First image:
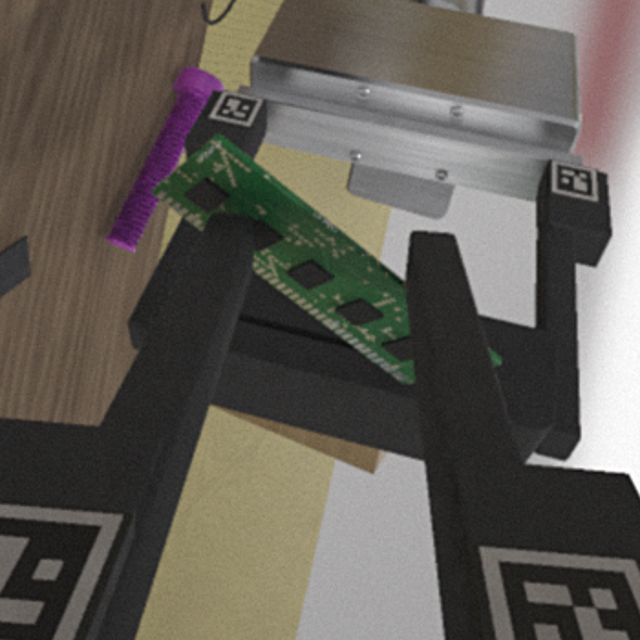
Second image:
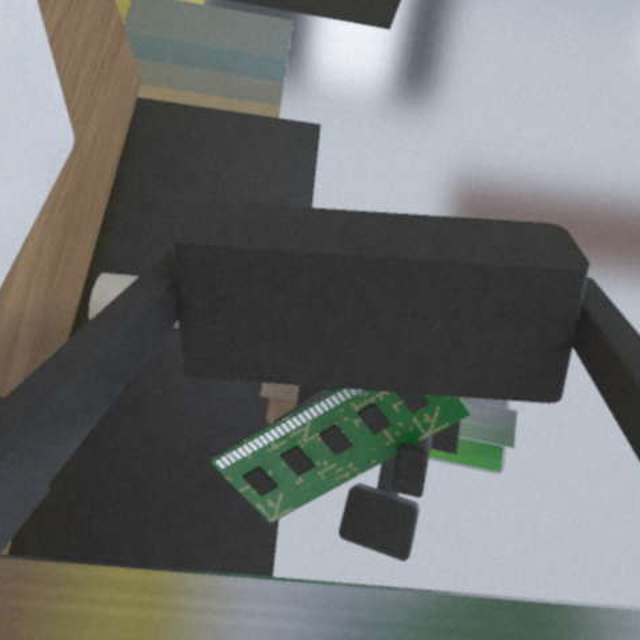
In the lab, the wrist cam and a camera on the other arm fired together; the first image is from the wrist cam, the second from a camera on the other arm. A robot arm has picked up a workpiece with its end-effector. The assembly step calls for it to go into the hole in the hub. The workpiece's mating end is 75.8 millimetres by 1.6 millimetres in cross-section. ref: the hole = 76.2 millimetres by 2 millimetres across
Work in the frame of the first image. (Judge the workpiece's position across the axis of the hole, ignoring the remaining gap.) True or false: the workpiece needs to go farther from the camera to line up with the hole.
False
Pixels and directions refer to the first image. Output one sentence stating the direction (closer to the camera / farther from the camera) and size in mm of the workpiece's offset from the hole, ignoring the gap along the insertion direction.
The workpiece is 1 mm farther from the camera.
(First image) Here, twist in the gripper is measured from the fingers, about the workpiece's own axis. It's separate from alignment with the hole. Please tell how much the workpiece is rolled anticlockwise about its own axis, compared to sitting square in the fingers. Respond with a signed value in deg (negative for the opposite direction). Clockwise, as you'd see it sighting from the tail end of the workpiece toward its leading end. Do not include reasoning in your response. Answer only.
-21
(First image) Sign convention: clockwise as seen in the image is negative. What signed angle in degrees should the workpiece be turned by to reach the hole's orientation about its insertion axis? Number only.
9
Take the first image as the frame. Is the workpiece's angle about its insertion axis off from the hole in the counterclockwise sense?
No.
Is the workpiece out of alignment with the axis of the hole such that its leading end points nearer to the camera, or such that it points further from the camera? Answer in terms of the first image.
further
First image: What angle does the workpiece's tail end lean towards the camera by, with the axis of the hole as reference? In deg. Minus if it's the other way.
+14
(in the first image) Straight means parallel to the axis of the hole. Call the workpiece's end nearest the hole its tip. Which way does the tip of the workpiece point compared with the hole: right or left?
Left
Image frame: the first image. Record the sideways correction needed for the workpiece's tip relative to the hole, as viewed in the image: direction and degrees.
Right, 31°
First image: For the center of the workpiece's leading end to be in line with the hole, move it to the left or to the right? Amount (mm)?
right, 10 mm
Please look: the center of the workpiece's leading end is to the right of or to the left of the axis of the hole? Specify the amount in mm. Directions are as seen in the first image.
left, 10 mm
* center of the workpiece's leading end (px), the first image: [283, 290]
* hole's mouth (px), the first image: [324, 338]
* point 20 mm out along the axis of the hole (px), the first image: [327, 299]
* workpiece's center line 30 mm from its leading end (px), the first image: [358, 257]
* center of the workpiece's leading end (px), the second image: [314, 402]
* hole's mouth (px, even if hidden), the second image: [349, 348]
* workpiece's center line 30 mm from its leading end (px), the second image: [364, 462]
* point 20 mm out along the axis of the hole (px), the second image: [347, 403]
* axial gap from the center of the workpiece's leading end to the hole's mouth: 22 mm
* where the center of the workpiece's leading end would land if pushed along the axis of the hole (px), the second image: [315, 342]
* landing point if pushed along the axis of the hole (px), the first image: [284, 333]
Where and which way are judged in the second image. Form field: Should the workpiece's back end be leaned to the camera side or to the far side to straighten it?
The back end should be leaned 2° to the camera side.
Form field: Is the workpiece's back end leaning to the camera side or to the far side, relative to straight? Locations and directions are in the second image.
The back end leans 2° to the far side.
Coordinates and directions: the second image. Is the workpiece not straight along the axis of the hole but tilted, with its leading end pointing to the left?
yes
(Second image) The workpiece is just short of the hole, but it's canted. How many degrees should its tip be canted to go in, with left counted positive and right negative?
-33°
